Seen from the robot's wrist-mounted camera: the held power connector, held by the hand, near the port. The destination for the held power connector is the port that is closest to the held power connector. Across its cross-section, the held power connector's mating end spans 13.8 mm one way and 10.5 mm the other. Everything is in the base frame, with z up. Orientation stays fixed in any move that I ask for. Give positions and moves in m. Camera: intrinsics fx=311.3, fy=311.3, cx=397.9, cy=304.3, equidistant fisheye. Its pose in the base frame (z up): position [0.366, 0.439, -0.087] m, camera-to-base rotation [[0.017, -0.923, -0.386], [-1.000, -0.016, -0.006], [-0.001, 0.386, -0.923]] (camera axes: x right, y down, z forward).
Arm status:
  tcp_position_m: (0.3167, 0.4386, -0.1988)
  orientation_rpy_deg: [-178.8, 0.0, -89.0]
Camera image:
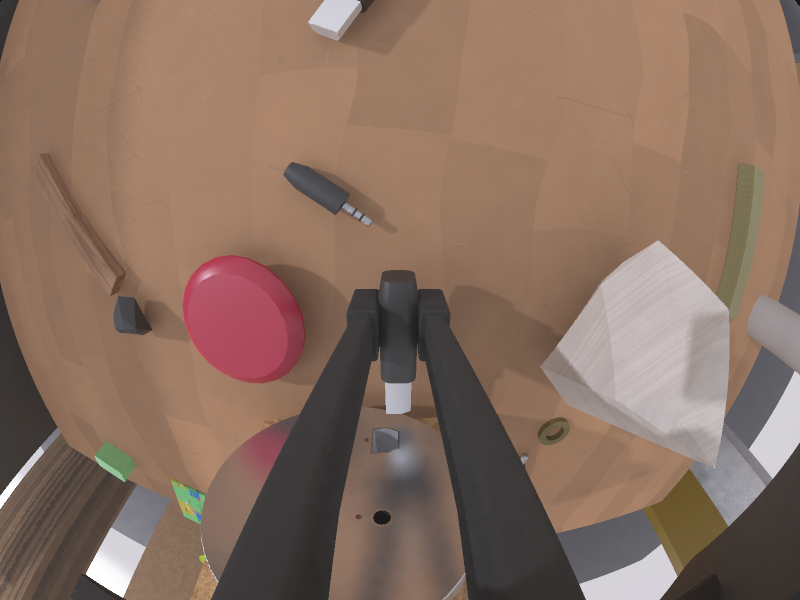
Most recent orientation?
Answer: [-178.8, 0.0, -89.0]

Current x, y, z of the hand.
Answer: (0.3167, 0.4386, -0.1988)

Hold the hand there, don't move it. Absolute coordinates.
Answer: (0.3167, 0.4386, -0.1988)

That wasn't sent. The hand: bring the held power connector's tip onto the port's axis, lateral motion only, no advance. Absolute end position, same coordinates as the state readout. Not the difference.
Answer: (0.3162, 0.4449, -0.1873)
